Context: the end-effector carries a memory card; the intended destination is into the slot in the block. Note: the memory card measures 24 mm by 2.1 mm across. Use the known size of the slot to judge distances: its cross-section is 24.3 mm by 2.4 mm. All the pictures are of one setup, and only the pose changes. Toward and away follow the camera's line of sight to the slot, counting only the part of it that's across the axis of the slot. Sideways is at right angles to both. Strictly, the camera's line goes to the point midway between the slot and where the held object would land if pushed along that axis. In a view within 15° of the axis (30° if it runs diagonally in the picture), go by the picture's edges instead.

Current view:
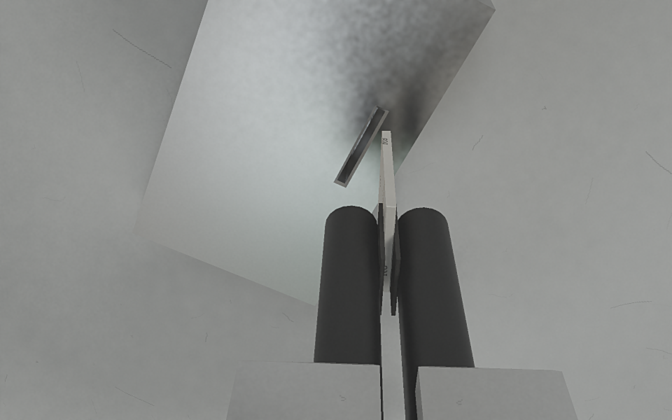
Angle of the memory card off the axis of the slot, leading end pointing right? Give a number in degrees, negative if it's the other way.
-3

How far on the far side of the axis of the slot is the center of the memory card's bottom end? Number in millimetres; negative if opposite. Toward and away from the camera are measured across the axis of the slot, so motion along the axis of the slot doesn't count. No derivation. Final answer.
2.5

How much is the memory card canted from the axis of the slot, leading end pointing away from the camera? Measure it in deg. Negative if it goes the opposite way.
-2

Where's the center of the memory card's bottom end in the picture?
(383, 171)

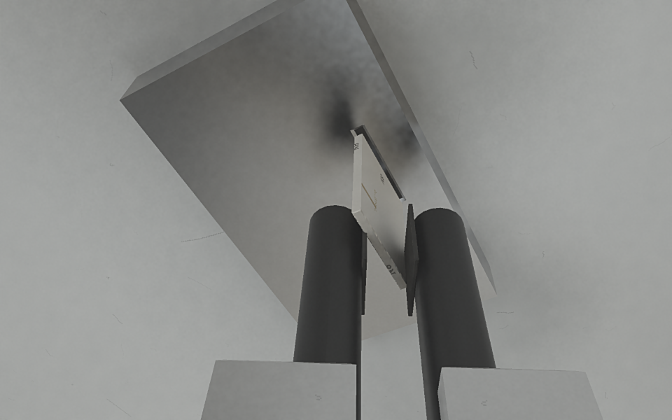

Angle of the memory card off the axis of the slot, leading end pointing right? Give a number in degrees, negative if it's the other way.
0

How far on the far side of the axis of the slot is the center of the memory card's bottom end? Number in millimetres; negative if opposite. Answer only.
0.0

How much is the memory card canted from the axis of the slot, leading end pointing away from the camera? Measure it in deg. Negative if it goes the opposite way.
0

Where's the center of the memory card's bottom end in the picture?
(379, 171)

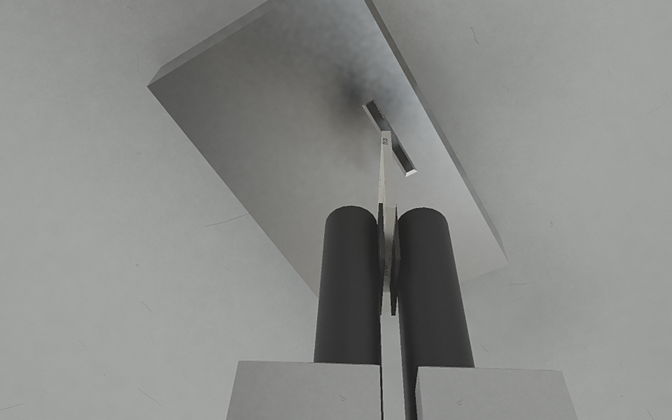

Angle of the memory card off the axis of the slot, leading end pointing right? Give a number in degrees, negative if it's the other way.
0

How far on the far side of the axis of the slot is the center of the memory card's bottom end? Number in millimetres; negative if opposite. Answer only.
1.1

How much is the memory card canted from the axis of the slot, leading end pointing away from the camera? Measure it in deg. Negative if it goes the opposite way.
-1

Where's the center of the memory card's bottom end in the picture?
(383, 171)

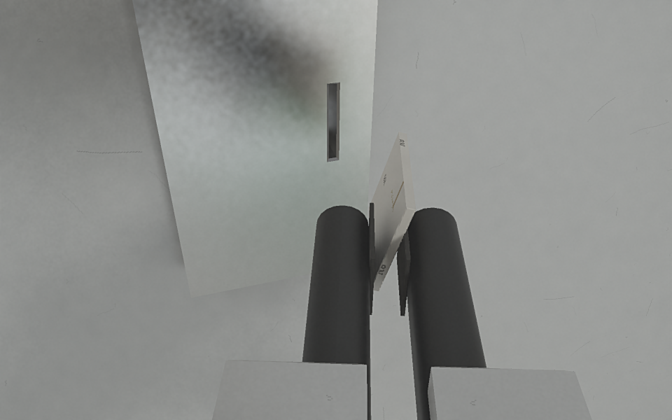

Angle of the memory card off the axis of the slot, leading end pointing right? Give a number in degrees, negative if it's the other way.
16

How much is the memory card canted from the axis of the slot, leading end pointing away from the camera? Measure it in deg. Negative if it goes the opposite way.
10

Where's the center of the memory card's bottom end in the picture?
(387, 171)

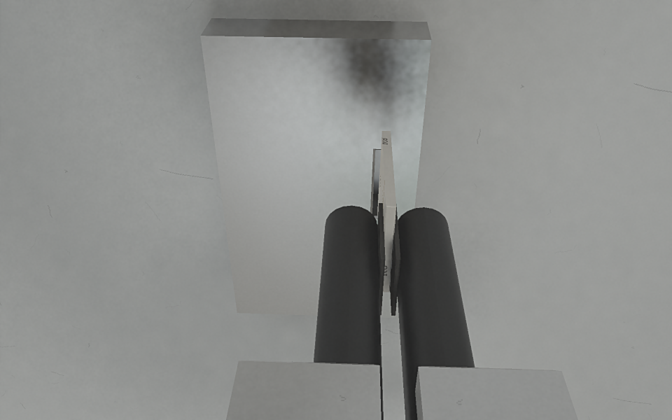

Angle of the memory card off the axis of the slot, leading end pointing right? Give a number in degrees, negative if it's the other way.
0

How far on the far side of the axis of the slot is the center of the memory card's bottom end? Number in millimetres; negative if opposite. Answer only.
-19.3

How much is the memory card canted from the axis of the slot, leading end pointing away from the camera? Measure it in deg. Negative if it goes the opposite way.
0

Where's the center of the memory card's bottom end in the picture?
(383, 171)

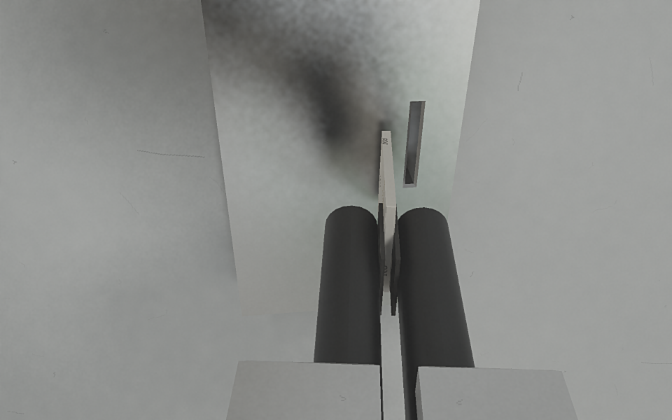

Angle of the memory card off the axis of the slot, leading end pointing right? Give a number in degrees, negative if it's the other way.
8

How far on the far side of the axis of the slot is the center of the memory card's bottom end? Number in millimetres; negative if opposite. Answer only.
2.2

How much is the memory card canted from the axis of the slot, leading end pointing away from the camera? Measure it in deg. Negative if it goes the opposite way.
4

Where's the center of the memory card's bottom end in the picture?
(383, 171)

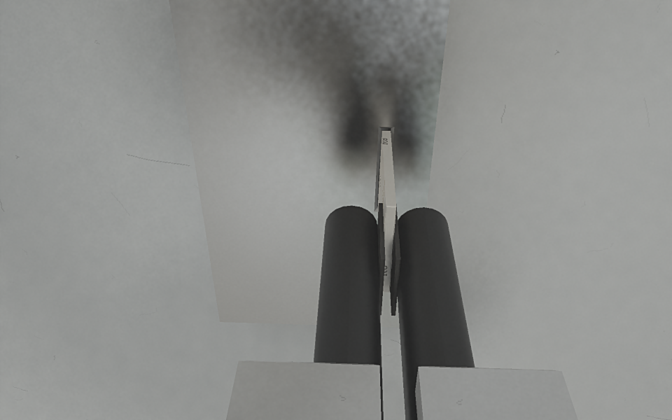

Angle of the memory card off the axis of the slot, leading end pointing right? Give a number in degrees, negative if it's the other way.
0

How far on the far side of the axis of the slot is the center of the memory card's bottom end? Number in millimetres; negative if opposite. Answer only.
0.0

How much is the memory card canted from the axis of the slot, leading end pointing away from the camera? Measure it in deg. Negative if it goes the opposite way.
0

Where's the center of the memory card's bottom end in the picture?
(383, 171)

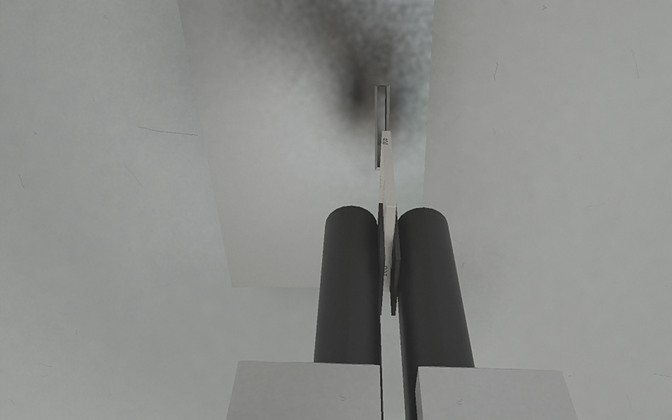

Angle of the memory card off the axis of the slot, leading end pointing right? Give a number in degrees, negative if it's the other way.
0

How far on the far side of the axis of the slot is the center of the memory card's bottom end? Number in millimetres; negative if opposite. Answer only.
5.4

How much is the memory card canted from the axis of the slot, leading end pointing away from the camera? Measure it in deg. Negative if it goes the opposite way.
0

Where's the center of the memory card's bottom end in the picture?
(383, 171)
